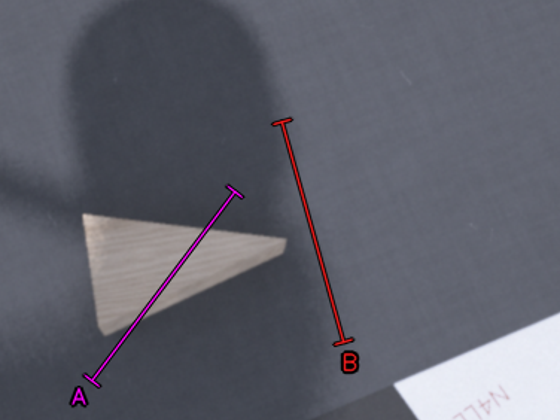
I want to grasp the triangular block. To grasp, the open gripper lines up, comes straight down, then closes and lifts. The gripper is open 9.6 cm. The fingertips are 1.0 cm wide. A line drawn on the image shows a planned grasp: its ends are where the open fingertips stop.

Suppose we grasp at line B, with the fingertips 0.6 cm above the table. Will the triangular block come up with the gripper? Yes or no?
No
